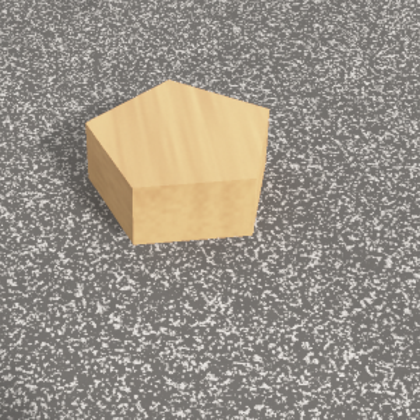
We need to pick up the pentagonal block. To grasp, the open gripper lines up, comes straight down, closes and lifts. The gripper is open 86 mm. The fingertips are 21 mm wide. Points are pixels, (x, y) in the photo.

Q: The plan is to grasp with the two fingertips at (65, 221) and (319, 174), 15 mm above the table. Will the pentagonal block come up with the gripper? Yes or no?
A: Yes
